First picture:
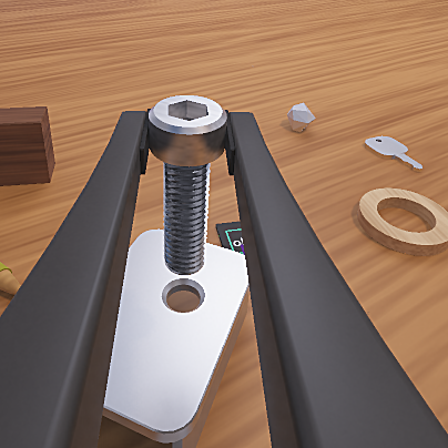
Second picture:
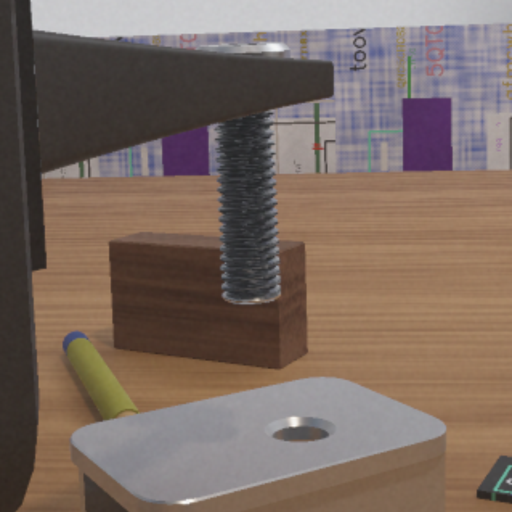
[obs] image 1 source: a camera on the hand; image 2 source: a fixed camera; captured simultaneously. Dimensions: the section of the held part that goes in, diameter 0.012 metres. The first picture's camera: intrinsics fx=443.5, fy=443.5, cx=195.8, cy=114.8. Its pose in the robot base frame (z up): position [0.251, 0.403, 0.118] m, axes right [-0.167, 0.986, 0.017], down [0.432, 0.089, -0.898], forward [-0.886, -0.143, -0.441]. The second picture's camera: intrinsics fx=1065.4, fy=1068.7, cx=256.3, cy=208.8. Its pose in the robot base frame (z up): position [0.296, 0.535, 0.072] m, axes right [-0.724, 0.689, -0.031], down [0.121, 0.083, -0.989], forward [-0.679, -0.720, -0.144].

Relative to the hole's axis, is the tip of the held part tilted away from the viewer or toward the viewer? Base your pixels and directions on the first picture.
Away

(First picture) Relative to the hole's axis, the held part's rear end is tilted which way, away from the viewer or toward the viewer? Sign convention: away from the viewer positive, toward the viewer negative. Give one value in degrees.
-2

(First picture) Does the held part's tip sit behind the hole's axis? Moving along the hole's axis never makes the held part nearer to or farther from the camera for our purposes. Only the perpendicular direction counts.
No

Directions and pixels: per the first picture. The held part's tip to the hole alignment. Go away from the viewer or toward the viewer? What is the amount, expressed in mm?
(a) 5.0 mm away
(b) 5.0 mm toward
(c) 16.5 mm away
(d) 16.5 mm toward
c
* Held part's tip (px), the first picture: (184, 260)
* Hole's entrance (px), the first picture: (183, 294)
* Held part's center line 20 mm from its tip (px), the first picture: (185, 205)
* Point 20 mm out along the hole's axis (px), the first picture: (183, 251)
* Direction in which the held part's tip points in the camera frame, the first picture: [-0.03, 0.88, 0.47]
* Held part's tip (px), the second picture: (251, 296)
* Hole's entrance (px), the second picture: (300, 428)
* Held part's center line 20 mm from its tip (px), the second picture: (247, 196)
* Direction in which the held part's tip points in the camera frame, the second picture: [0.04, 0.98, 0.18]
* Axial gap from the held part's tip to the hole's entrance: 32.2 mm
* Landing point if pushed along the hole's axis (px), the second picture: (256, 453)
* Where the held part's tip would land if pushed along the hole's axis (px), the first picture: (184, 336)

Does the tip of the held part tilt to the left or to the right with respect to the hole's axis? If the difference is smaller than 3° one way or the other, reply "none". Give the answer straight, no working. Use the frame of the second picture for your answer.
none

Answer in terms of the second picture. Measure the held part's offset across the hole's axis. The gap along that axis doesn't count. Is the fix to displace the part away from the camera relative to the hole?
Yes

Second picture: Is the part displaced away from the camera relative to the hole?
No

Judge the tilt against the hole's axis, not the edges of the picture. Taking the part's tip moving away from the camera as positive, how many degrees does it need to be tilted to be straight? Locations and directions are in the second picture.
-2°
